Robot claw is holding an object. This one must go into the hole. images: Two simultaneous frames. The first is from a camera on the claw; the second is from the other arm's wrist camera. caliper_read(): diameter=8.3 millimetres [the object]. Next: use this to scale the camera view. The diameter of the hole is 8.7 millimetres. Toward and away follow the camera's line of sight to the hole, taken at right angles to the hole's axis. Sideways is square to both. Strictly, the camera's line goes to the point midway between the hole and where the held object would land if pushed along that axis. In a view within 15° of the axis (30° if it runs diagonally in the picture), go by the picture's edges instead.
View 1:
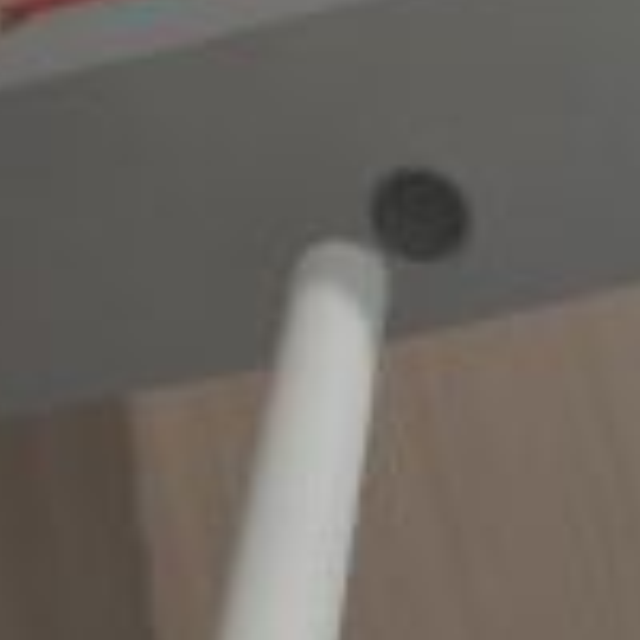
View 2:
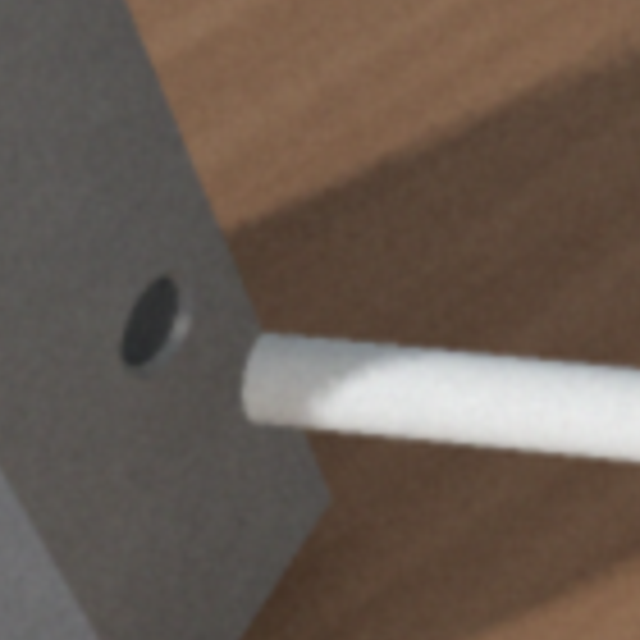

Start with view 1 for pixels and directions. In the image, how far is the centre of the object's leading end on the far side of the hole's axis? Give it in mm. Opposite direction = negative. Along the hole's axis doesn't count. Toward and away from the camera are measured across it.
4.8
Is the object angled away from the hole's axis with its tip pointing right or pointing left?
left
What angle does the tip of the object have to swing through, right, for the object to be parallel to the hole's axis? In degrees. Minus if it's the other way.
11
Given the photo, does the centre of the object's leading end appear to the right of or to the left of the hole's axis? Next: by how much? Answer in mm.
3.1 mm left
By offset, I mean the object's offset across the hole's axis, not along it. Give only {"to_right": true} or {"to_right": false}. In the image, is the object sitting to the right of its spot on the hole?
{"to_right": false}
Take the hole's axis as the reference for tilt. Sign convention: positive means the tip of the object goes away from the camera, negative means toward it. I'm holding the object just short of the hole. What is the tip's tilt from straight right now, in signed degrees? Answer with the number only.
-10
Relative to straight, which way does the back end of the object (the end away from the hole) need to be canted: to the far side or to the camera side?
Camera side
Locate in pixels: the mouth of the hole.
(415, 220)
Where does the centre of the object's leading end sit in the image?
(340, 281)
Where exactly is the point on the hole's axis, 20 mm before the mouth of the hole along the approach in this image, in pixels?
(374, 299)
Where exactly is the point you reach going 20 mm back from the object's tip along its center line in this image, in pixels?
(314, 422)
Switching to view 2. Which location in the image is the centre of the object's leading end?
(261, 377)
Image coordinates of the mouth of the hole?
(158, 324)
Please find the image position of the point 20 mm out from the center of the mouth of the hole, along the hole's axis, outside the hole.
(338, 390)
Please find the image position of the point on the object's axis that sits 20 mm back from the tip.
(463, 397)
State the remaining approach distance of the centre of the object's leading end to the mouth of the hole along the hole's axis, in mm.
9.2 mm
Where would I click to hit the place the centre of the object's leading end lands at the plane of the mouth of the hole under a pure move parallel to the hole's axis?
(181, 348)
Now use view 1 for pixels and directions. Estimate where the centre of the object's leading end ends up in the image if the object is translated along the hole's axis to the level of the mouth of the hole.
(361, 246)
